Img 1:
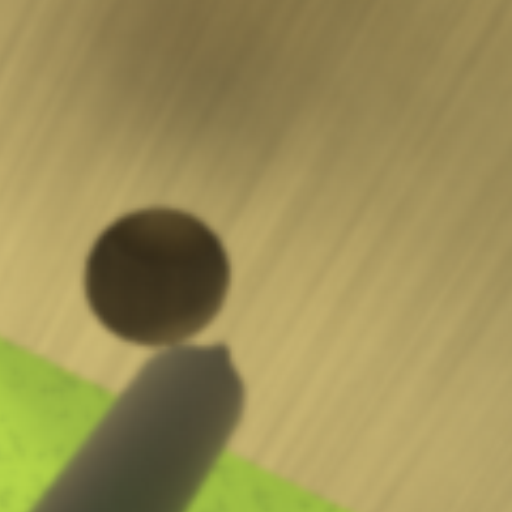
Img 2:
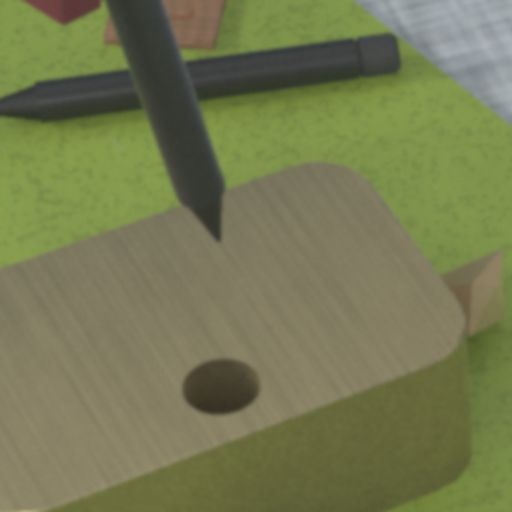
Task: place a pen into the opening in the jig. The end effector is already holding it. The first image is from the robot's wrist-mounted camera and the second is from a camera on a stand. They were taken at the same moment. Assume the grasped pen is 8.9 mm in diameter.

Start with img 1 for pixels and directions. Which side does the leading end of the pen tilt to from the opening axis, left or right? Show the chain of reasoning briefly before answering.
Leading end at (223, 348)
30 mm back along its center line: (144, 462)
If it were straight, that would be at (219, 474)
The difference has a component of 76.0 px left
At about 14.16 px/mm, that's 76.0 / 14.16 = 5.4 mm
Its back end leans asin(5.4 / 30) = 10° that way, so its leading end points right
Final answer: Right
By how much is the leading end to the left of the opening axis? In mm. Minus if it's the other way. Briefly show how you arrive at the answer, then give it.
Leading end at (223, 348), opening at (156, 278)
Gap along the axis ≈ 30.1 mm
Pushed straight in, it lands at (225, 255)
Its miss has a component of 67.5 px right
Scale that way ≈ 10.36 px/mm
Offset = 67.5 / 10.36 = 6.5 mm
Final answer: -6.5
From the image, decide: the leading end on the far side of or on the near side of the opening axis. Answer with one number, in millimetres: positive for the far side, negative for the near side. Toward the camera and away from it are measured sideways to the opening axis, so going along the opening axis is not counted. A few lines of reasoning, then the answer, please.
Img 1: leading end at (223, 348), opening at (156, 278)
Img 2: leading end at (218, 240), opening at (221, 386)
Let g be the gap along the axis, d the offset away from img 1's camera, and s the offset to the right in img 1
s ≈ 6.5 mm
In img 1 it looks 5.3 mm out along the axis: 0.27 g + 0.96 d - 0.06 s = 5.3
In img 2 it looks 25.6 mm out along the axis: 0.7 g - 0.52 d + 0.49 s = 25.6
Solving: g = 30.1 mm, d = -2.5 mm
Final answer: -2.5
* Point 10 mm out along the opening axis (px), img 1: (152, 306)
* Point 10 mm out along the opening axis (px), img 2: (216, 347)
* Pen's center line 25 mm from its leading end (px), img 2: (186, 148)
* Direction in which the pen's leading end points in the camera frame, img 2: [0.09, 0.54, 0.84]
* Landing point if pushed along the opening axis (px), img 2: (234, 360)
